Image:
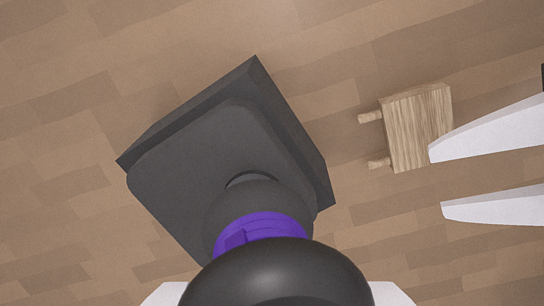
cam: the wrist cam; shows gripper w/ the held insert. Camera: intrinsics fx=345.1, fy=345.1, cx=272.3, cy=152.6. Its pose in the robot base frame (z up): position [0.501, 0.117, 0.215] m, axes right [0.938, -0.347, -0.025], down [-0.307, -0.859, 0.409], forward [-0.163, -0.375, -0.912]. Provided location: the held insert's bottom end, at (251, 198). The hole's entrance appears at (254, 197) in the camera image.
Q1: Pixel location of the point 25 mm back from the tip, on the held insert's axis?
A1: (257, 229)

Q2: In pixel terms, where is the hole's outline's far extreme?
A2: (250, 223)

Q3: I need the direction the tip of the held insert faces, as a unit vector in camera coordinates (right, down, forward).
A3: [-0.16, -0.40, 0.90]

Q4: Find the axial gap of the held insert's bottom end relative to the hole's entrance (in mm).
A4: 4.0

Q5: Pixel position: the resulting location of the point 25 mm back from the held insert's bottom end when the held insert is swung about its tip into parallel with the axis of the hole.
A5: (246, 230)

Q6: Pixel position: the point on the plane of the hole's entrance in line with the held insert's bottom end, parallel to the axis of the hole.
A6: (252, 193)

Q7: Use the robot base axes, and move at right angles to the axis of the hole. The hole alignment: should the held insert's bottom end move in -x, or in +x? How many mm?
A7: 0.4 mm +x

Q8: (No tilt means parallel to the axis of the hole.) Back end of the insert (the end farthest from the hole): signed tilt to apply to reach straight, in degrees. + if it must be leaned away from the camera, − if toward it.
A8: 2.0°

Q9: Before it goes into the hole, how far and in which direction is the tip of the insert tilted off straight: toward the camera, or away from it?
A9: 2.0° away from the camera

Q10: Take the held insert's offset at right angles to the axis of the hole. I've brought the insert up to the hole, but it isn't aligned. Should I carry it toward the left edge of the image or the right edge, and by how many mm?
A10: The right edge, 1.5 mm

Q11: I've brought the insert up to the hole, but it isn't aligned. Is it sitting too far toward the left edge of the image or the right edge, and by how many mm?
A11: The left edge, 1.5 mm

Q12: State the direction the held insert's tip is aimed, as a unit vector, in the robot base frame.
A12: [-0.17, 0.06, -0.98]

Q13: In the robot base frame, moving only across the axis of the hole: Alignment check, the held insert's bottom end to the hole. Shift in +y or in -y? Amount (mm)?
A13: 2.4 mm -y

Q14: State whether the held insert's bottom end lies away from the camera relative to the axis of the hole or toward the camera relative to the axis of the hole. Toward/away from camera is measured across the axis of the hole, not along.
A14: Toward

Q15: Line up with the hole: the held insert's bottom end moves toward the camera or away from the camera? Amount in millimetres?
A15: 1.9 mm away

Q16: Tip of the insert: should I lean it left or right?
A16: Right.
